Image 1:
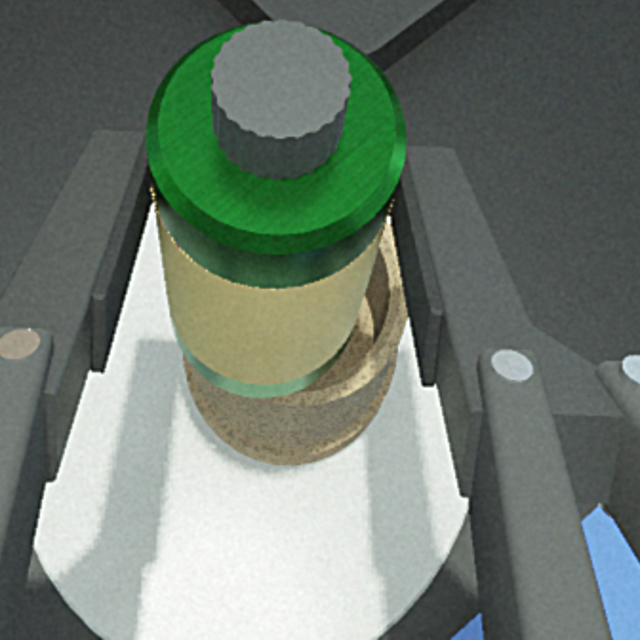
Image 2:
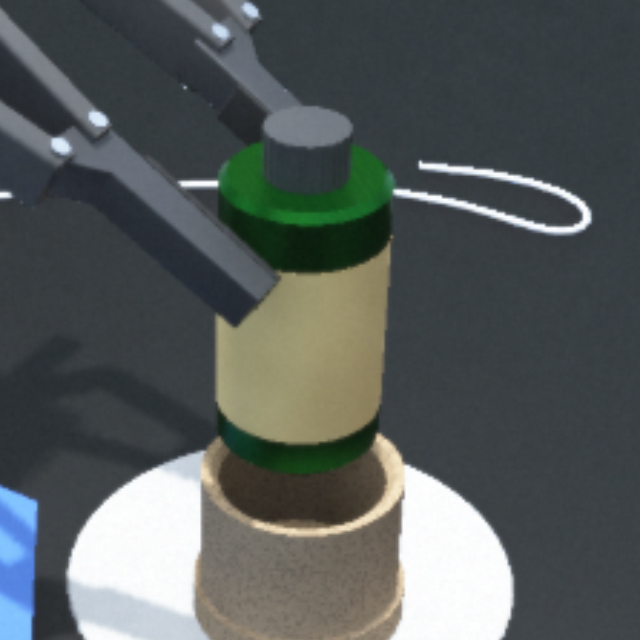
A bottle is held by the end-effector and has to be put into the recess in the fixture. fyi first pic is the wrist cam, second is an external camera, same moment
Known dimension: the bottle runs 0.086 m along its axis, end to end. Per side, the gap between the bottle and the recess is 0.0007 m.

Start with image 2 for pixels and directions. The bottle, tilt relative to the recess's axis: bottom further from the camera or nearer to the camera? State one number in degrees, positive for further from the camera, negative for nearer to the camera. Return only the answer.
0
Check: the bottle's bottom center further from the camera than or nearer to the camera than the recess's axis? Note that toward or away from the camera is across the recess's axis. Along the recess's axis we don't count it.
Further
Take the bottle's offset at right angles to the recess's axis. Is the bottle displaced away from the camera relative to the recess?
Yes
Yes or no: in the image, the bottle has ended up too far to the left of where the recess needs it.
Yes
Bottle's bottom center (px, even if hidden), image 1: (263, 296)
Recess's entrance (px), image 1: (298, 279)
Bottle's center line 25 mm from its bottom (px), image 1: (267, 248)
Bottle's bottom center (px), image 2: (297, 430)
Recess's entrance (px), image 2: (302, 470)
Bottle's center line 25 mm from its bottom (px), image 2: (300, 348)
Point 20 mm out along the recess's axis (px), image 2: (305, 406)
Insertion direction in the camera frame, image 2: [-0.01, 0.81, 0.58]
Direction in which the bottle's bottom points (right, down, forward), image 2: [-0.01, 0.81, 0.58]
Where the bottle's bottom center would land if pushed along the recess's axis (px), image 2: (296, 447)
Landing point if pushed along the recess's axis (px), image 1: (263, 305)
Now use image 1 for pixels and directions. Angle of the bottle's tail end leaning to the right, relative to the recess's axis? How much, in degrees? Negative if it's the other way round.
0
